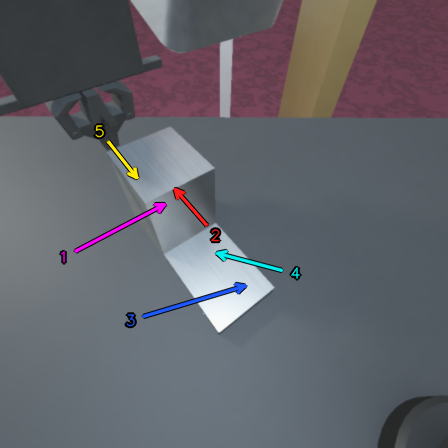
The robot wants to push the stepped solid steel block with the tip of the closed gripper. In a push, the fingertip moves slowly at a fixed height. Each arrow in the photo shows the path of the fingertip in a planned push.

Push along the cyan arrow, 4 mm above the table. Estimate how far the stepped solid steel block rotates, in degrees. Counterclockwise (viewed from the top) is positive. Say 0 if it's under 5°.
-21

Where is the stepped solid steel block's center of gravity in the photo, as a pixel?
(175, 207)
